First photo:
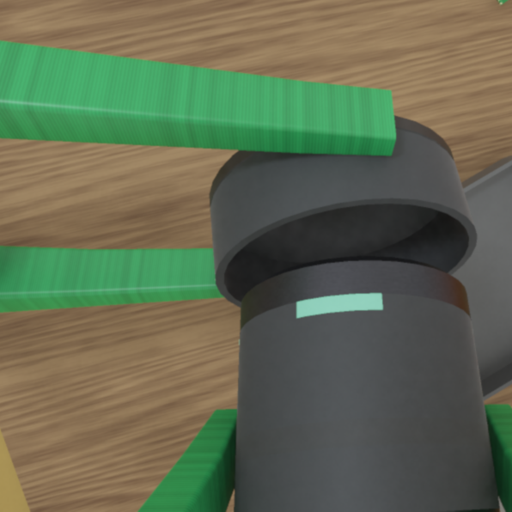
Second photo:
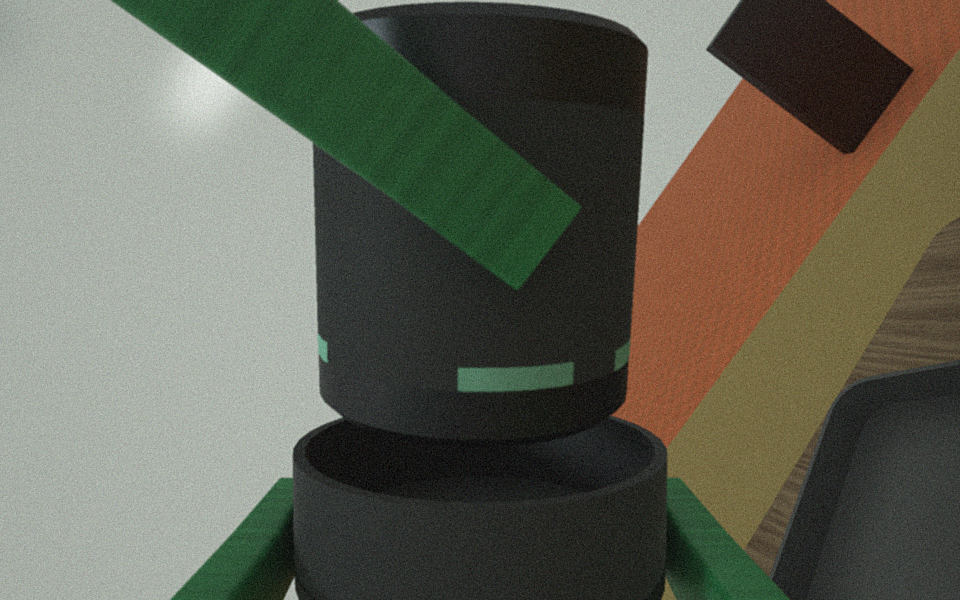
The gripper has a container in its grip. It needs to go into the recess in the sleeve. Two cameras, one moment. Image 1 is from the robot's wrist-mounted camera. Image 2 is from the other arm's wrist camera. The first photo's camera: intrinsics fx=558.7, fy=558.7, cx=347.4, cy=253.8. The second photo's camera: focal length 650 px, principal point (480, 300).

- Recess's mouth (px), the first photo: (348, 269)
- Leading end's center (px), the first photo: (353, 300)
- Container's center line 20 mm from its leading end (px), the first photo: (358, 378)
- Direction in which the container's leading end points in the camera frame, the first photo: [-0.05, -0.90, 0.43]
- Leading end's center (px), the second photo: (473, 391)
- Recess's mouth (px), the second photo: (480, 439)
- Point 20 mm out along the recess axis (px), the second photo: (480, 334)
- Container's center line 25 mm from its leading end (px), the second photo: (475, 259)
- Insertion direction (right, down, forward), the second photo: [0.00, 1.00, 0.06]
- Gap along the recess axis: 9 mm
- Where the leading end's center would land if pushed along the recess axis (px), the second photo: (473, 439)
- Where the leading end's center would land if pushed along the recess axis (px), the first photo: (347, 267)
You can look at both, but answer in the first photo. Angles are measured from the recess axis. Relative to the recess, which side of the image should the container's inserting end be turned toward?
Left
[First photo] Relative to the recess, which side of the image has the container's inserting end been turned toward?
Right
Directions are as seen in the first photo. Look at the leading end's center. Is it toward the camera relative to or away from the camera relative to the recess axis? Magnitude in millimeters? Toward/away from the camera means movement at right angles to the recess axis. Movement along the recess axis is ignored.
1 mm toward
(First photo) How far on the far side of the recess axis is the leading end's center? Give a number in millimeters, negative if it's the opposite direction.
-1
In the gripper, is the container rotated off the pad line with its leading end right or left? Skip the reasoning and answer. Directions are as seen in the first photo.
Left
